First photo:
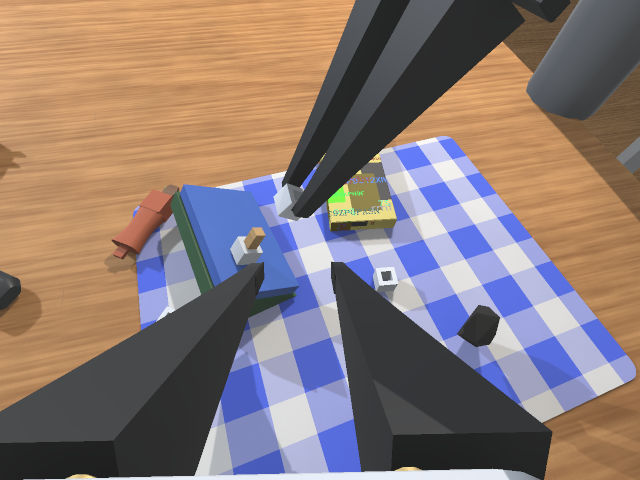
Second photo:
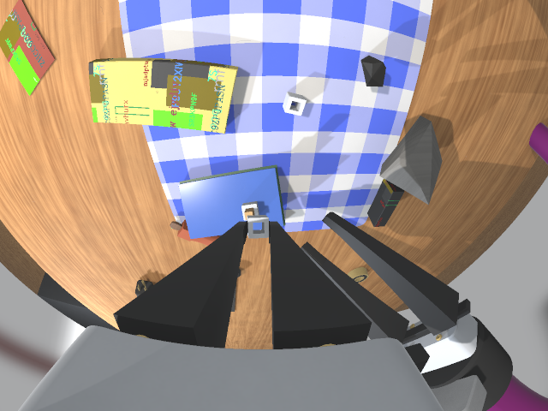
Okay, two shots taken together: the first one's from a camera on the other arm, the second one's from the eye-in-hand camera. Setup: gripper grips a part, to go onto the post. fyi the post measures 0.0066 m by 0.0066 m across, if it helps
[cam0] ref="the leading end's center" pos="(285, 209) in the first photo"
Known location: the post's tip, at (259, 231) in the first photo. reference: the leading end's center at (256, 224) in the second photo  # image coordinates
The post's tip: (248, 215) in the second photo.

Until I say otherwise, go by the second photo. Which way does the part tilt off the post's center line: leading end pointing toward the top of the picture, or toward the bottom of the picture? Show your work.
Leading end at (256, 224)
10 mm back along its center line: (258, 227)
If it were straight, that would be at (255, 228)
The difference has a component of 1.5 px toward the top of the picture
At about 1.46 px/mm, that's 1.5 / 1.46 = 1.0 mm
Its back end leans asin(1.0 / 10) = 6° that way, so its leading end points toward the bottom of the picture
So: Down
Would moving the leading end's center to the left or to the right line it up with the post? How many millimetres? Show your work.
Leading end at (256, 224), post at (248, 215)
Gap along the axis ≈ 27.8 mm
Pushed straight on, it lands at (258, 215)
Its miss has a component of 9.5 px to the right
Scale that way ≈ 1.22 px/mm
Offset = 9.5 / 1.22 = 7.8 mm
So: 7.8 mm left
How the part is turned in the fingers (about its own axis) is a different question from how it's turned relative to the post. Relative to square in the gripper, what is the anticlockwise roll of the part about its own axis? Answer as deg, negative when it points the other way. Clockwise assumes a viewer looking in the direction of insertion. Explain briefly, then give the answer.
Across its leading end, its midline runs from (247, 225) to (266, 224)
Square in the fingers, that would run from (247, 225) to (266, 224)
So it's rolled about 0°
So: 0
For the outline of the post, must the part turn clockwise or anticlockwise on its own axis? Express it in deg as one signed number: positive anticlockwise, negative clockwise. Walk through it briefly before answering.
Across its leading end, its midline runs from (247, 225) to (266, 224)
Matched to the post, that would run from (247, 226) to (266, 222)
So it's rolled about 8° clockwise
So: 8
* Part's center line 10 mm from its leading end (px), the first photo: (296, 198)
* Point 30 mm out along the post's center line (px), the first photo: (282, 196)
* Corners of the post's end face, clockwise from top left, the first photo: (252, 227), (261, 227), (265, 235), (256, 235)
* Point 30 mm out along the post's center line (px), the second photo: (245, 226)
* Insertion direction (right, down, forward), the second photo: [-0.02, -0.20, 0.98]
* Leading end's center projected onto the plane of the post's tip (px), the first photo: (263, 241)
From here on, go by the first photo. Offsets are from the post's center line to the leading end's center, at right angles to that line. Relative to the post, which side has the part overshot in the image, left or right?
Right
